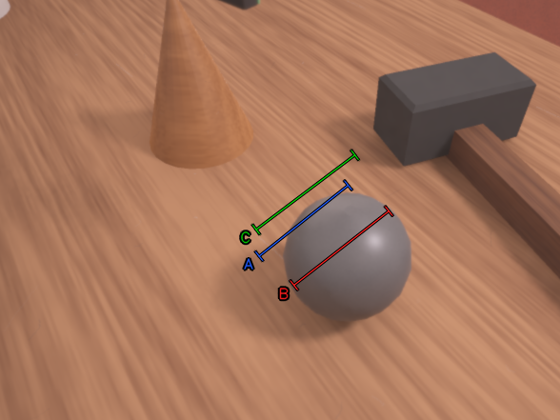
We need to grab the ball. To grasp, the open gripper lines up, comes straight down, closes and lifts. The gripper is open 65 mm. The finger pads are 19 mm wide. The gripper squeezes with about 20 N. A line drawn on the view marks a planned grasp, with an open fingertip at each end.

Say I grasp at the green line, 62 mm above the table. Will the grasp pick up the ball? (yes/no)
no
